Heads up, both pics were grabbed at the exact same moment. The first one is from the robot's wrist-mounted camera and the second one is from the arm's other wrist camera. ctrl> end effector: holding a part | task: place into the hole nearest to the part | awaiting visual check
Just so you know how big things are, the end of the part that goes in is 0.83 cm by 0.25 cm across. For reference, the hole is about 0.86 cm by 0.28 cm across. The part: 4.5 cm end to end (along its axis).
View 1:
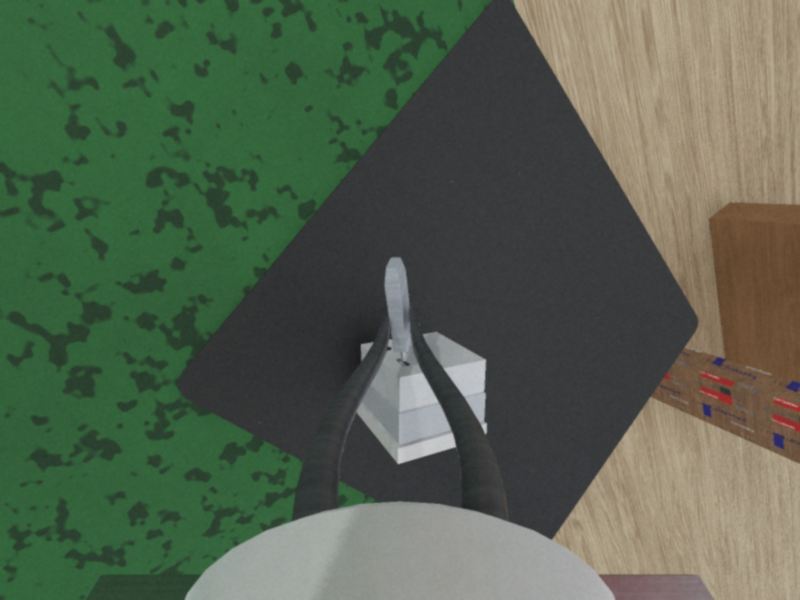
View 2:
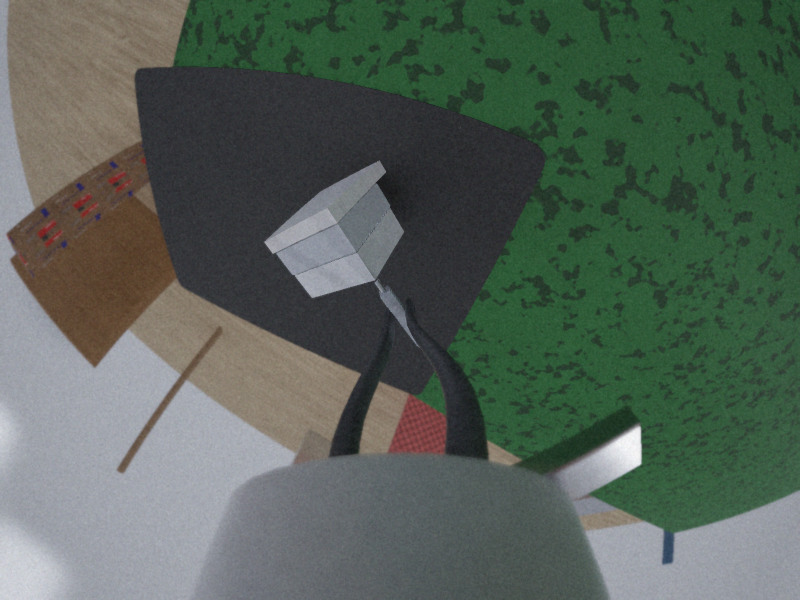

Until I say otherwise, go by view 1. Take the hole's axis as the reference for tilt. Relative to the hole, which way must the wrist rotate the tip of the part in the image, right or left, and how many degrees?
Left, 6 degrees
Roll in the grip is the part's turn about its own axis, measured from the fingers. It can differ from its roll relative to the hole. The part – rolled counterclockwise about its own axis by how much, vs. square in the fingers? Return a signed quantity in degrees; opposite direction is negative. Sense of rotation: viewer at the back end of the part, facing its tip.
-10
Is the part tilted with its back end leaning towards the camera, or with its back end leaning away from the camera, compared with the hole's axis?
towards
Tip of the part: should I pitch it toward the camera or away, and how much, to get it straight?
Toward, 13°
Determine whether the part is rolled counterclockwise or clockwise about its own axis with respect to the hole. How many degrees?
clockwise, 37°
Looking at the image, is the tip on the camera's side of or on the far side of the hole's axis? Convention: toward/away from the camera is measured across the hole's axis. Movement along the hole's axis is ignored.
camera's side
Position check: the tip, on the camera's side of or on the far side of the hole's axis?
camera's side
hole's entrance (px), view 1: (403, 362)
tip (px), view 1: (405, 356)
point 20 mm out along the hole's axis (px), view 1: (403, 319)
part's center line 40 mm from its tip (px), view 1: (394, 273)
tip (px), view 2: (375, 279)
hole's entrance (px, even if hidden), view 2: (371, 266)
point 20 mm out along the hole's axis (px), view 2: (391, 296)
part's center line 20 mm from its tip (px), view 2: (399, 310)
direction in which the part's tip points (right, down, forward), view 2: [-0.58, -0.78, -0.25]
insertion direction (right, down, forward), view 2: [-0.48, -0.73, -0.48]
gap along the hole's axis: 5 mm
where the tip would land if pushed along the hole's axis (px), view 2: (370, 272)
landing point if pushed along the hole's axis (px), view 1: (405, 366)
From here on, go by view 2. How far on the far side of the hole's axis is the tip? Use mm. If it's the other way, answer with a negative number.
-5
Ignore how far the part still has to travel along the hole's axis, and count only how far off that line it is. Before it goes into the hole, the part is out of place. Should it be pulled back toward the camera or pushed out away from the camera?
Pushed out
